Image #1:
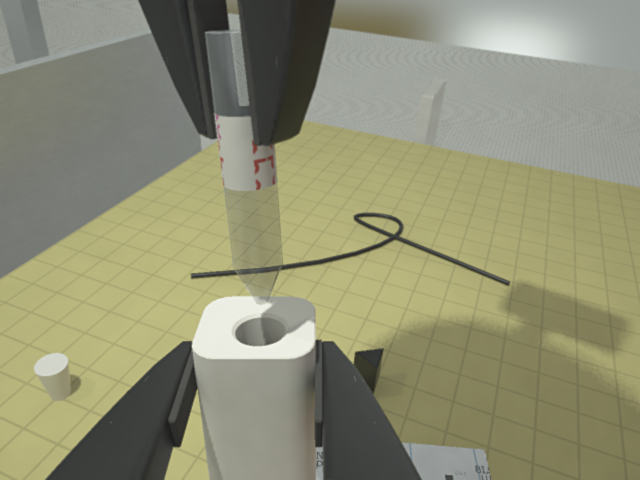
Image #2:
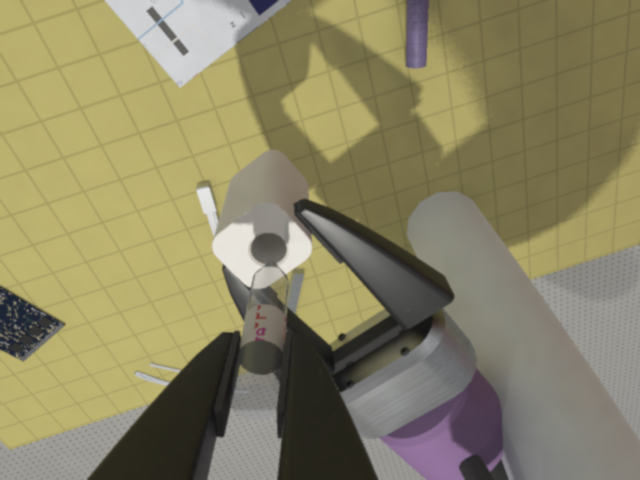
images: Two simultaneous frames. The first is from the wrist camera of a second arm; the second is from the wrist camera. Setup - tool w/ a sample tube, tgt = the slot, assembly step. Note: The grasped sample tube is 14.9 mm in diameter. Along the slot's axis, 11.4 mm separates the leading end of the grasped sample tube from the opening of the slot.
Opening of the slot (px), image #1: (260, 328)
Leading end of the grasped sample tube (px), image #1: (261, 301)
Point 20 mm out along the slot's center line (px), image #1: (257, 274)
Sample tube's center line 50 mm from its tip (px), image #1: (246, 141)
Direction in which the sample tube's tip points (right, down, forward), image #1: [0.03, 0.91, 0.42]
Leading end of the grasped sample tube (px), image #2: (272, 264)
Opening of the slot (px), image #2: (268, 250)
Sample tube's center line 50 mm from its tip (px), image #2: (262, 342)
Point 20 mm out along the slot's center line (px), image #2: (266, 273)
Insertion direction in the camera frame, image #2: [-0.05, -0.47, 0.88]
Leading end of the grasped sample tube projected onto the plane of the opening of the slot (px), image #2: (273, 251)
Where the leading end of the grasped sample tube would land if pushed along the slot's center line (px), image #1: (263, 332)

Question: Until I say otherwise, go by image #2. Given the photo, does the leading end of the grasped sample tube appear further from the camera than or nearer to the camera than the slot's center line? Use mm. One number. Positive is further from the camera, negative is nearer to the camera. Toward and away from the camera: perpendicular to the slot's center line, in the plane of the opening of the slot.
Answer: 0.5

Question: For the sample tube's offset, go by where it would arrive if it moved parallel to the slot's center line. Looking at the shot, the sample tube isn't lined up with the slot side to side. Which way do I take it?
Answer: Left

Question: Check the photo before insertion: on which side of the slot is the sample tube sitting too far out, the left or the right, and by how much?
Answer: The right, 2.2 mm

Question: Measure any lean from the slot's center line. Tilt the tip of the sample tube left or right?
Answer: Left

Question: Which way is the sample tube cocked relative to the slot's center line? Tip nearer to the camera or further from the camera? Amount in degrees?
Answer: Nearer, 1°

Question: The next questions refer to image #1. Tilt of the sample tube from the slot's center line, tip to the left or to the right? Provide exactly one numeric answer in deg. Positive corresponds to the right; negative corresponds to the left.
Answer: 2

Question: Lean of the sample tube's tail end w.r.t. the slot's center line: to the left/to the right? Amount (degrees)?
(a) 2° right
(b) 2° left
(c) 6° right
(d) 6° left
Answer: b

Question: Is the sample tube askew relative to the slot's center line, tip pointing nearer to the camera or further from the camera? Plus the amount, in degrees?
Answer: Nearer, 1°
